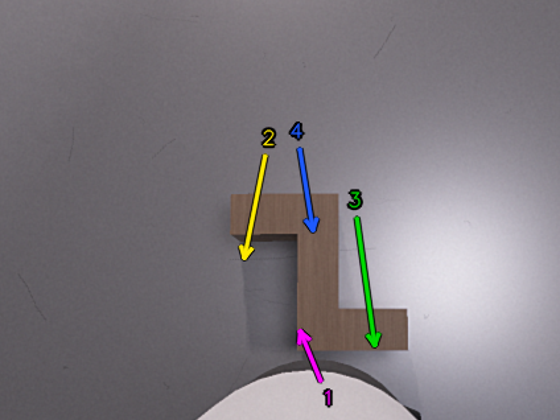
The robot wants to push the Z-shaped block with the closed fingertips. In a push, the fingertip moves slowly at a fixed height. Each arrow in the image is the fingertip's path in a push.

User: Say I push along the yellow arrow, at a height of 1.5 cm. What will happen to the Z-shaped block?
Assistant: It slides, and turns counterclockwise by about 30° (seen from above).
